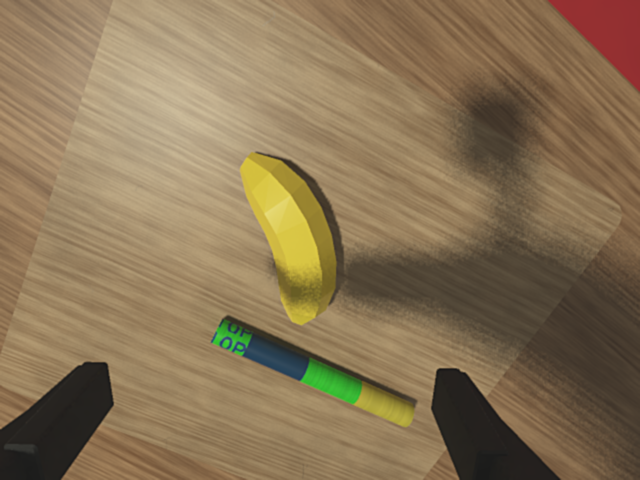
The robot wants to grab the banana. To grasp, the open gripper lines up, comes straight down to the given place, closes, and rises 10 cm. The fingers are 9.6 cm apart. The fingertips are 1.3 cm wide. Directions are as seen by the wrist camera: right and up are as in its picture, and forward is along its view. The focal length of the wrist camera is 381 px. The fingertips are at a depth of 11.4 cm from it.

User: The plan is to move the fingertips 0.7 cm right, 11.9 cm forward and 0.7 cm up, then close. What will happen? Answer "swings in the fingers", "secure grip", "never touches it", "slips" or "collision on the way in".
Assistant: secure grip

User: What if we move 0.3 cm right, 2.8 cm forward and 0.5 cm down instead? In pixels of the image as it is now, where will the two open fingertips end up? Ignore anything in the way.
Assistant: (160, 367) and (417, 372)

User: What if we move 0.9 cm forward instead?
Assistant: (127, 372) and (424, 378)

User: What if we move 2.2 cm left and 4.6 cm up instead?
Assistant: (39, 228) and (361, 237)
